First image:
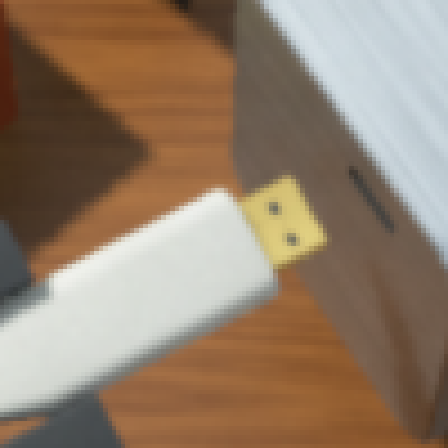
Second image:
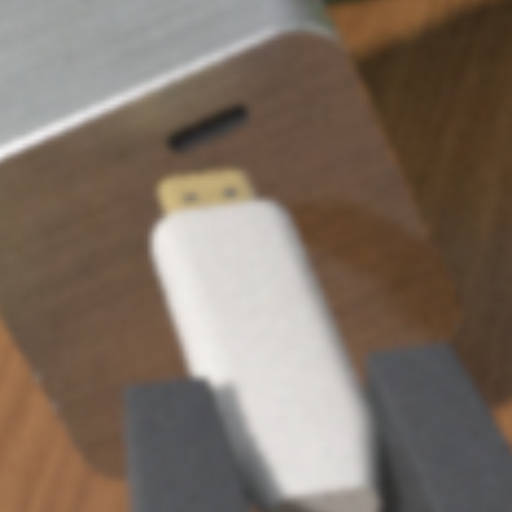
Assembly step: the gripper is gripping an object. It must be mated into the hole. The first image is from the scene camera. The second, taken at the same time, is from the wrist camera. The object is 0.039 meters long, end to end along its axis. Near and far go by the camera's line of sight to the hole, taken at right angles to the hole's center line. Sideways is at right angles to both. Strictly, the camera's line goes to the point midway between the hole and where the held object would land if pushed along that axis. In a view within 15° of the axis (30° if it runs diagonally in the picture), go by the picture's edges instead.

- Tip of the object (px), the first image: (308, 211)
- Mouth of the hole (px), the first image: (371, 200)
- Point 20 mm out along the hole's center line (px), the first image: (202, 290)
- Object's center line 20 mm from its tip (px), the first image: (138, 300)
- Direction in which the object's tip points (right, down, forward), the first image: [0.87, -0.44, 0.20]
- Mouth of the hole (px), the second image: (208, 129)
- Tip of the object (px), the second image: (201, 183)
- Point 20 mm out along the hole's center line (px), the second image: (263, 269)
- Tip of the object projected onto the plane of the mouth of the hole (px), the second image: (187, 144)
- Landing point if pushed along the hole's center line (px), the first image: (358, 184)

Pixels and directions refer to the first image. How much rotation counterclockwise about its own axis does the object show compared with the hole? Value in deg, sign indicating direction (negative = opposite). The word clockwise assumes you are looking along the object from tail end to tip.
-20

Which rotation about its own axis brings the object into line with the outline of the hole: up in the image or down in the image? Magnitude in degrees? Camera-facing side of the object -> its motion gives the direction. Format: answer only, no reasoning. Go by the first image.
Up, 20°

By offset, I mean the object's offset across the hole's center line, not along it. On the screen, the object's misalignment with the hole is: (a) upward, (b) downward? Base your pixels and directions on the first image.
(a) upward

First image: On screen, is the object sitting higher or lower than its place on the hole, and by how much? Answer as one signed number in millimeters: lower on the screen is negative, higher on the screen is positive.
+2 mm

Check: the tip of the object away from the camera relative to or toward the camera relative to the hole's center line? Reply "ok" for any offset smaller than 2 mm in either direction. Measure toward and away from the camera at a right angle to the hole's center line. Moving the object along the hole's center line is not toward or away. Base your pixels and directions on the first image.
ok

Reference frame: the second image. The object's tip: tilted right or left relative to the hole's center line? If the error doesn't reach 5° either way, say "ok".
ok

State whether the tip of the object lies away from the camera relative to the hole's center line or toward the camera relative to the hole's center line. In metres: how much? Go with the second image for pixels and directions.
Away, 0.001 m

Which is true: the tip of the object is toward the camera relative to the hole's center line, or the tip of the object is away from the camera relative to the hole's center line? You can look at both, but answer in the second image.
Away
